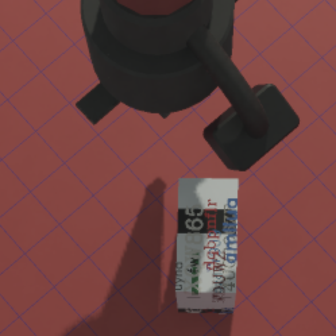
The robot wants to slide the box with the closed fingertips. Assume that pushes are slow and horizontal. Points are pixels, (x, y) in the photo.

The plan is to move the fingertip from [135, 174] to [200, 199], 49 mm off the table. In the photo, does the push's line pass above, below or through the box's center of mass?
Above it

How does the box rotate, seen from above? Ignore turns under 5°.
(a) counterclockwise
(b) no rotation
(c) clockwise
c
